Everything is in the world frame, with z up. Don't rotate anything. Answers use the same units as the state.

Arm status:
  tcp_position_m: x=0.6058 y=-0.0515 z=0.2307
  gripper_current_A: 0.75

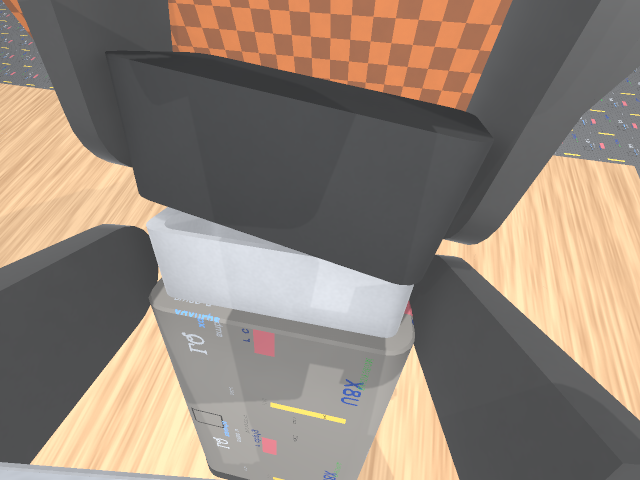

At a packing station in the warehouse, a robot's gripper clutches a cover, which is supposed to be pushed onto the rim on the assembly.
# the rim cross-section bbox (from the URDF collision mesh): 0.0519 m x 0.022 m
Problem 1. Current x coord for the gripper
0.6058
